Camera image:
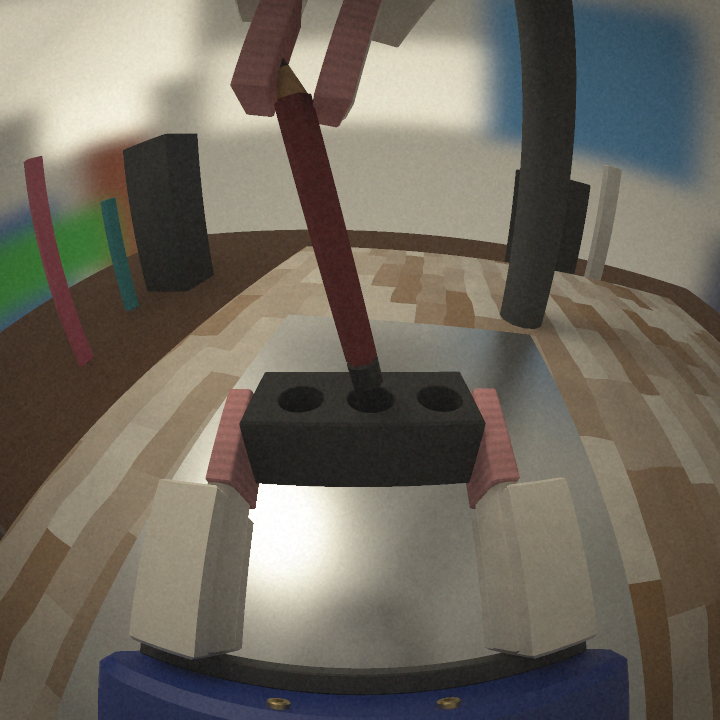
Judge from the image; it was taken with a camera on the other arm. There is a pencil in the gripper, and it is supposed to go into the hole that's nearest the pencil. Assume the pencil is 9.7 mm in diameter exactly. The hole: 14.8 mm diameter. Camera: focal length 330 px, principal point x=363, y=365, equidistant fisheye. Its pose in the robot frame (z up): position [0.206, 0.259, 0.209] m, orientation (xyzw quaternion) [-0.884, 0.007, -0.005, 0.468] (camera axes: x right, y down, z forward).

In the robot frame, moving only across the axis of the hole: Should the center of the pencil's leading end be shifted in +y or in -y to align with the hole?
-y
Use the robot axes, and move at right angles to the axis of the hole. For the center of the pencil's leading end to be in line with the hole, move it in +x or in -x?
+x
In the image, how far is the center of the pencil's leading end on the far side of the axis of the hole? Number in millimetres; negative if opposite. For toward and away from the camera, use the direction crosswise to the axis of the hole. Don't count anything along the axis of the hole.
+3.4
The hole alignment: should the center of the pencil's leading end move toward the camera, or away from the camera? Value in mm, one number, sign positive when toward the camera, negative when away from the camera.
+3.4
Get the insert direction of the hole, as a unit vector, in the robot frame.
[0.00, -0.11, -0.99]
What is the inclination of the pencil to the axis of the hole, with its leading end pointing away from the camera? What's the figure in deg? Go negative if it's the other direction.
+4
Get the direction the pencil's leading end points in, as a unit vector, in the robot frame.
[0.22, -0.06, -0.97]
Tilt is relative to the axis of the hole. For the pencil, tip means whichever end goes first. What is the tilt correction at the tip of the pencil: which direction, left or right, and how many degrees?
Left, 13°
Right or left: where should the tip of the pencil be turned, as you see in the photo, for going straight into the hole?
left
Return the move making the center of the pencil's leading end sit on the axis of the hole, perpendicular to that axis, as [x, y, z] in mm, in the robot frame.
[0.7, -3.4, 0.4]
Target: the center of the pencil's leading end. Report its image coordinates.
x=368, y=384
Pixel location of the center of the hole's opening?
x=371, y=398
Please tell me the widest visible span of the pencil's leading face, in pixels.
24
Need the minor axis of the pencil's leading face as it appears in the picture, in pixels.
13
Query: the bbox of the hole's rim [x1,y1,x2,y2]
[347, 386, 394, 412]
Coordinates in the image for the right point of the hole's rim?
x=394, y=398
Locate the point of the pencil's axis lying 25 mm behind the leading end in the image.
x=349, y=312
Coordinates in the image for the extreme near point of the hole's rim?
x=371, y=412
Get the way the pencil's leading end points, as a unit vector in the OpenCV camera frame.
[0.22, 0.83, 0.50]
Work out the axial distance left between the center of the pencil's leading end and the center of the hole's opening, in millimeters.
2.9
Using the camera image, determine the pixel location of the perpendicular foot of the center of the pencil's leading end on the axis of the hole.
x=371, y=390
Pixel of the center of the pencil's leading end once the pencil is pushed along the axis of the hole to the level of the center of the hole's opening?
x=368, y=392
